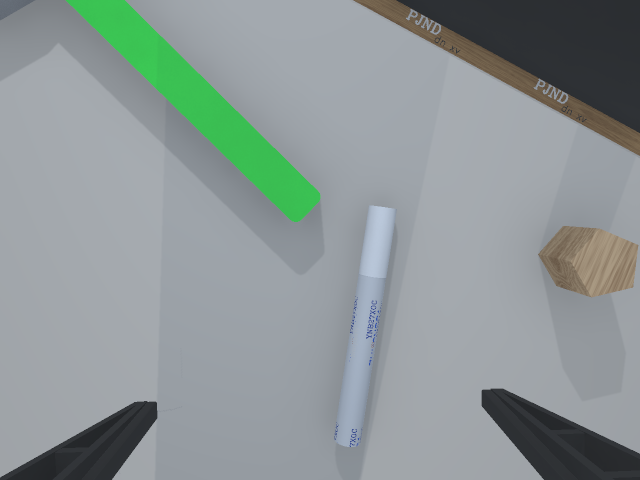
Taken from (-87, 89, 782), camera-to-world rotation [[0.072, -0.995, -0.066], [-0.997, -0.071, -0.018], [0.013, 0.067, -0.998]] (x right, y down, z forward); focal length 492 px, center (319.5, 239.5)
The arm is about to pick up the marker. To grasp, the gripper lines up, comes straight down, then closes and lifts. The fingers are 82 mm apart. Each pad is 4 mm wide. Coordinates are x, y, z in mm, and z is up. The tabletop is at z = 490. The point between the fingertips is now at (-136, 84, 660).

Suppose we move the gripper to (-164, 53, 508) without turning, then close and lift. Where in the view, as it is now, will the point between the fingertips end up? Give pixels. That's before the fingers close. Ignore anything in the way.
(368, 347)

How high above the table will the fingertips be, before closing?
18 mm

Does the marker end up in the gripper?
No.
